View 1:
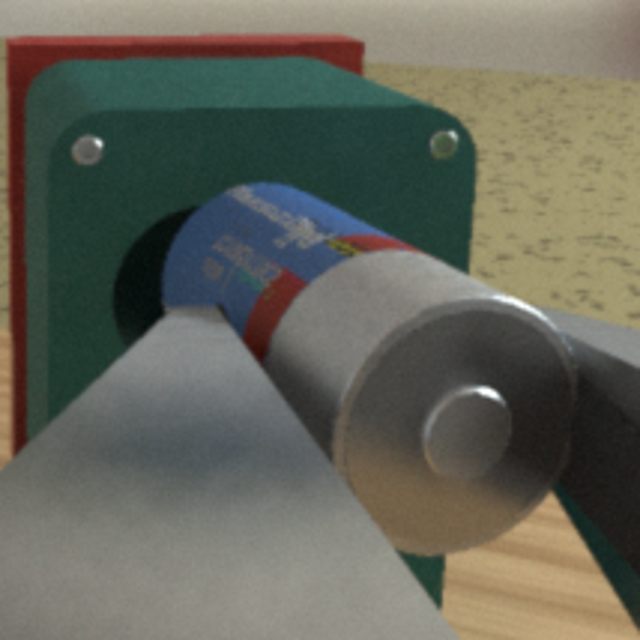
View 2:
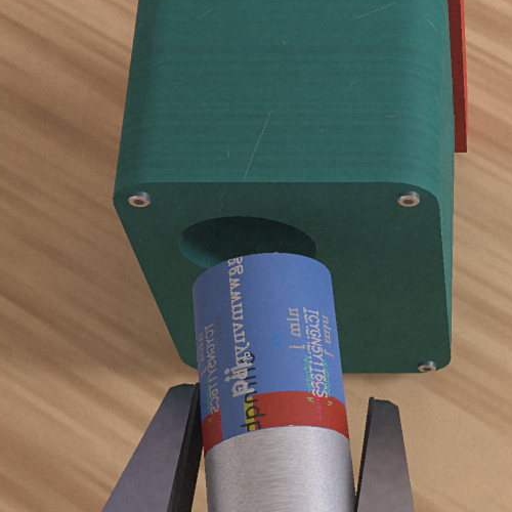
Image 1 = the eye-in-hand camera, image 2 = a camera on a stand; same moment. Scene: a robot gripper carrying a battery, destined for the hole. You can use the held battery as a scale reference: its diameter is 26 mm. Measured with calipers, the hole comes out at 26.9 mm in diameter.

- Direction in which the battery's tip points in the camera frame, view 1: [-0.24, -0.23, 0.94]

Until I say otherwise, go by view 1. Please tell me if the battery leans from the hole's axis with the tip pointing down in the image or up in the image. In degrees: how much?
0°
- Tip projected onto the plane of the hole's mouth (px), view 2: (265, 234)
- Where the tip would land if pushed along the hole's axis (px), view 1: (238, 257)
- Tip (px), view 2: (262, 282)

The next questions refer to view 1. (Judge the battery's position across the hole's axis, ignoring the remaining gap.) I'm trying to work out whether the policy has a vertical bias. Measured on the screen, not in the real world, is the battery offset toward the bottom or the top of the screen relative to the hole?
Top

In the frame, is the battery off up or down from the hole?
up
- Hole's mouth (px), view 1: (206, 297)
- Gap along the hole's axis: 10.2 mm
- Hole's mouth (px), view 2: (247, 247)

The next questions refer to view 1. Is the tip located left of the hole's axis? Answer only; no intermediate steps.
No

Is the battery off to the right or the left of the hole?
It's off to the right.
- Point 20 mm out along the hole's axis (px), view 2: (239, 343)
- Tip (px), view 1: (255, 278)

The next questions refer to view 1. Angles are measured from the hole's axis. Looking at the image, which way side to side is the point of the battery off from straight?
Left

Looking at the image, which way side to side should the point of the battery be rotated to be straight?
Right
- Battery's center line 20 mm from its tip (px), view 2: (271, 381)

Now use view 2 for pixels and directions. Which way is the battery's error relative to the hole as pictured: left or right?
Right

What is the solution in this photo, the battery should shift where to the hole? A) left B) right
A
